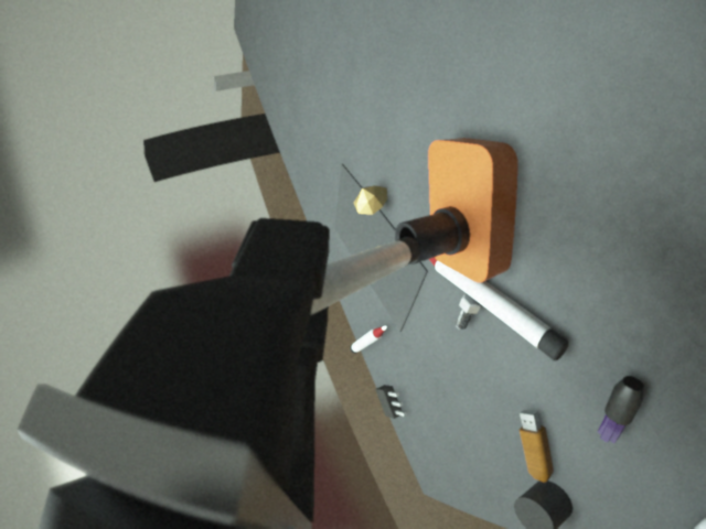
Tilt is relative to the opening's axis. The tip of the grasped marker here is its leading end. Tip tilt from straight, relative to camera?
35° away from the camera.
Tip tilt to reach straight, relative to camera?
35° toward the camera.
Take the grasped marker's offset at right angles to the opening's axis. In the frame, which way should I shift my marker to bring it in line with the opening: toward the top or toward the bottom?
top
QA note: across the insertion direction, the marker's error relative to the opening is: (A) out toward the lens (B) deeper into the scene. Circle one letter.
A
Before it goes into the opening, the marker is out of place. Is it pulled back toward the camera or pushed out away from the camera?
Pulled back
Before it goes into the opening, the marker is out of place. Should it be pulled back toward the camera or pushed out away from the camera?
Pushed out
